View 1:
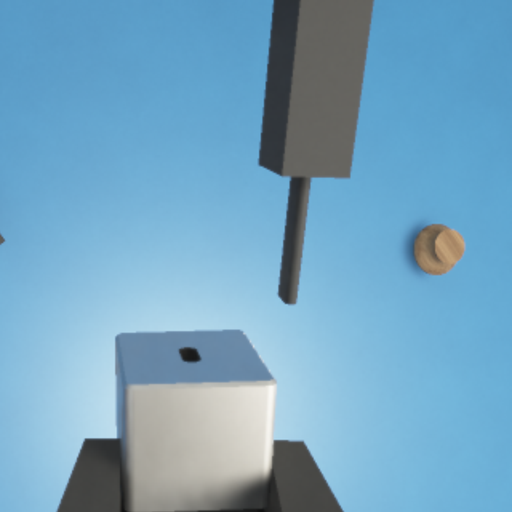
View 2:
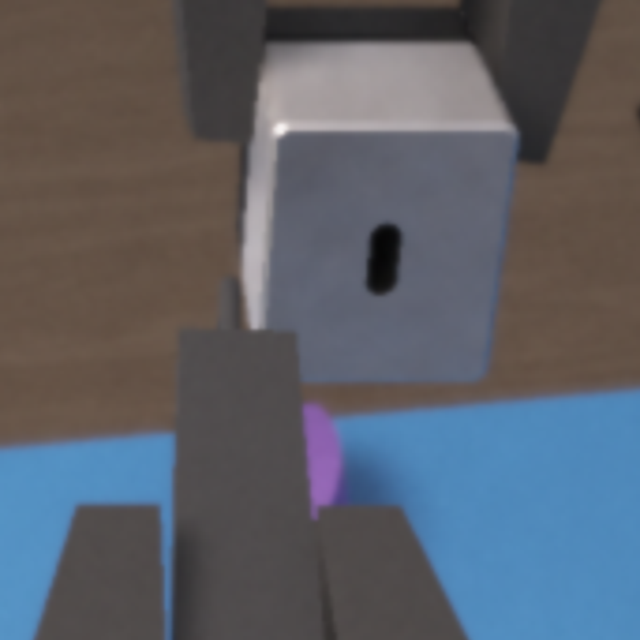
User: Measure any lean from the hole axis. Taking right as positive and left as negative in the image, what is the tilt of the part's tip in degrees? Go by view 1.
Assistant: -2.5°
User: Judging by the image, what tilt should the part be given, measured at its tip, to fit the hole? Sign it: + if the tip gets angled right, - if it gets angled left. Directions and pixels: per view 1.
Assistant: 2.5°
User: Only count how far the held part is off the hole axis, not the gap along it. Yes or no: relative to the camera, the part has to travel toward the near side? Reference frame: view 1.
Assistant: Yes
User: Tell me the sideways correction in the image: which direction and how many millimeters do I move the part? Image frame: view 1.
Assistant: Left, 10 mm
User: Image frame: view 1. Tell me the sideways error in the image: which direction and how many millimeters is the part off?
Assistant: Right, 10 mm
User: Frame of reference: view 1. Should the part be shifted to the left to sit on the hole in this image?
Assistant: Yes
